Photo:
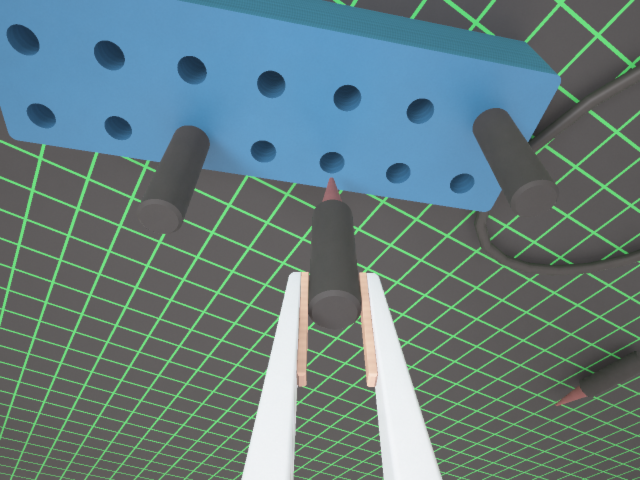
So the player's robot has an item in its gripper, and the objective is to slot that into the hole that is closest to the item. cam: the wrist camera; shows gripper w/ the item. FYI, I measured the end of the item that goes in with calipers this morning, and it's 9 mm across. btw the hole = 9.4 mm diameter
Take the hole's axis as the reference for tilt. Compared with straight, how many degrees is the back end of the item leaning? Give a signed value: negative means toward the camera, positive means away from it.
-7°

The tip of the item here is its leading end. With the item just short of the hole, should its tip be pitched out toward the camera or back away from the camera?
Out toward the camera

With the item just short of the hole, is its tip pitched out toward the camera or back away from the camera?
Back away from the camera

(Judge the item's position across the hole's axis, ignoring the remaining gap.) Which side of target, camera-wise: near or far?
Far.

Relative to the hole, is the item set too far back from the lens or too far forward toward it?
Too far back from the lens, 3.3 mm.
